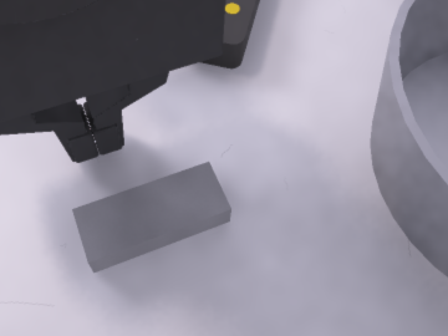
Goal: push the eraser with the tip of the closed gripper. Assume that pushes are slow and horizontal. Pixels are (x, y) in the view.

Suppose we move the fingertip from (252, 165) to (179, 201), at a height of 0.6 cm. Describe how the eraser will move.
It slides along with almost no turn.
